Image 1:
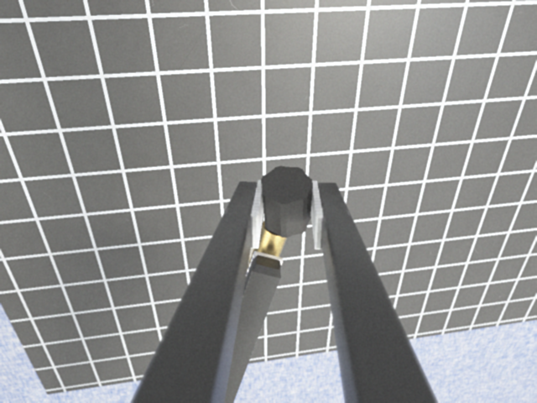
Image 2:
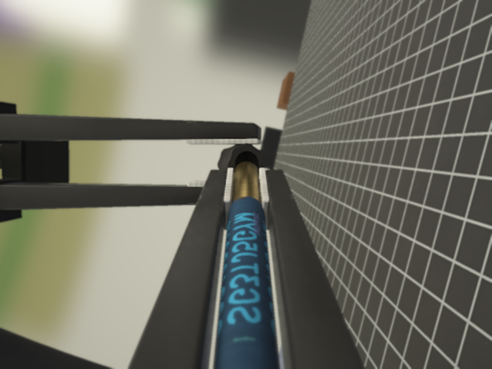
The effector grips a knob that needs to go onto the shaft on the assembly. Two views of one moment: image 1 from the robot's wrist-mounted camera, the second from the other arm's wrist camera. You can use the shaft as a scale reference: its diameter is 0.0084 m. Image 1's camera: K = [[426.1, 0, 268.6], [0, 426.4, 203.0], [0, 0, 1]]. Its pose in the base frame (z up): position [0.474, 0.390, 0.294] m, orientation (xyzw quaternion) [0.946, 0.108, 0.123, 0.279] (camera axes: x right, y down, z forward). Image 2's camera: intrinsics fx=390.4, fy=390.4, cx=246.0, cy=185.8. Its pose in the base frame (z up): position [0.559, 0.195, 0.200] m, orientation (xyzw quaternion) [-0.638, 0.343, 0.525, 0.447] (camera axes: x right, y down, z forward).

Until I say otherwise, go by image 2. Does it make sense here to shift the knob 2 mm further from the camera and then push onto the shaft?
No. Swing the knob's back end 17.2° to the right and 18.0° nearer to the camera, pivoting on its leading end. Then make that move, and guide it straight on.
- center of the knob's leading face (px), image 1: (287, 218)
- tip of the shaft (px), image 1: (276, 227)
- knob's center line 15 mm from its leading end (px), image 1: (286, 184)
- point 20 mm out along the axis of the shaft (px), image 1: (296, 170)
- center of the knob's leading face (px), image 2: (246, 163)
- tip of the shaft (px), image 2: (246, 173)
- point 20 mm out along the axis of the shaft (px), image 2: (246, 155)
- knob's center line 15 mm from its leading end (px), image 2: (235, 163)
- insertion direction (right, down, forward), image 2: [0.00, 0.37, -0.93]
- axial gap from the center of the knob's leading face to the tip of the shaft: 4 mm
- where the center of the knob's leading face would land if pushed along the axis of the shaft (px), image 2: (246, 167)
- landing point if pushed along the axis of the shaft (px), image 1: (283, 228)
